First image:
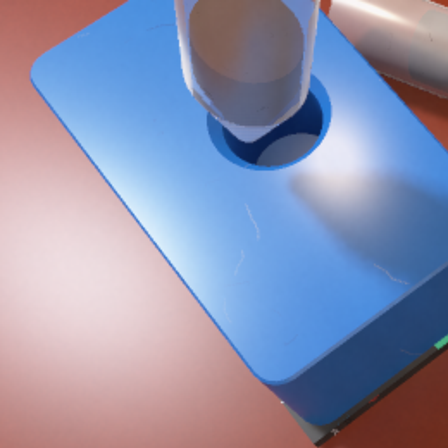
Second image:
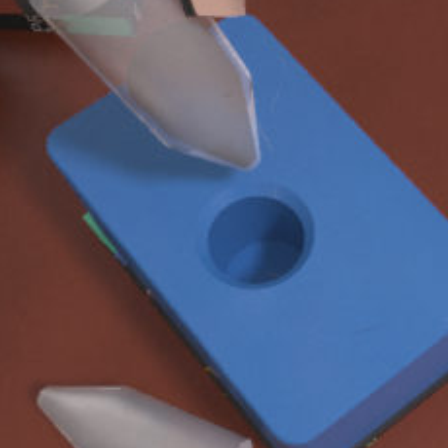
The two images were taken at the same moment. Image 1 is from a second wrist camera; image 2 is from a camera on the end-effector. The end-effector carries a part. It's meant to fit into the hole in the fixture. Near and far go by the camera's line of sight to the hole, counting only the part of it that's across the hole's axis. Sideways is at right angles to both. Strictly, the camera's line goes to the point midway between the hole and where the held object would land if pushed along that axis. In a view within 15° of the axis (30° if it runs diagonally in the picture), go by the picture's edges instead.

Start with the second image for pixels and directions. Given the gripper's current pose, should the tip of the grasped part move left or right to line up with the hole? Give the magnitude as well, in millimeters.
Left, 2.6 mm
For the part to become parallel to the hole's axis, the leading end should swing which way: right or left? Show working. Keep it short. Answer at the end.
Leading end at (249, 160)
30 mm back along its center line: (147, 36)
If it were straight, that would be at (214, 31)
The difference has a component of 66.6 px left
At about 7.32 px/mm, that's 66.6 / 7.32 = 9.1 mm
Its rear end leans asin(9.1 / 30) = 18° that way, so its leading end points right
Answer: Left
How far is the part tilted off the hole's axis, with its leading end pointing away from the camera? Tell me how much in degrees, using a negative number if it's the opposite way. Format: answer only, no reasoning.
-7
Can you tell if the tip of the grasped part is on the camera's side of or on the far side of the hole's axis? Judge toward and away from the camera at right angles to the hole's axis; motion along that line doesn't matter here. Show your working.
The second image: leading end at (249, 160), hole at (254, 234)
The first image: leading end at (247, 130), hole at (269, 115)
Let g be the gap along the axis, d the offset away from the second image's camera, and s the offset to the right in the second image
s ≈ 2.6 mm
In the second image it looks 12.2 mm out along the axis: 0.5 g + 0.87 d - 0.02 s = 12.2
In the first image it looks -0.7 mm out along the axis: 0.61 g - 0.77 d + 0.16 s = -0.7
Solving: g = 9.2 mm, d = 8.8 mm
Answer: Far side
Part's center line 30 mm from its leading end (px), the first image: (247, 6)
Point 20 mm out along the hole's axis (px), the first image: (229, 37)
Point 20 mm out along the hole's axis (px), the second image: (235, 171)
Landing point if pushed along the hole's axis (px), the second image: (256, 189)
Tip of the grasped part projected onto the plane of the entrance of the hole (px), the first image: (264, 161)
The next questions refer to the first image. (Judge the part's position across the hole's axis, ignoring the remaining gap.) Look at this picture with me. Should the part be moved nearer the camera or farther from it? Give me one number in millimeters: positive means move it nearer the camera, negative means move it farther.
-8.0 mm
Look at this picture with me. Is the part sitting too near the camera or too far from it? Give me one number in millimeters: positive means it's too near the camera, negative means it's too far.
+8.0 mm
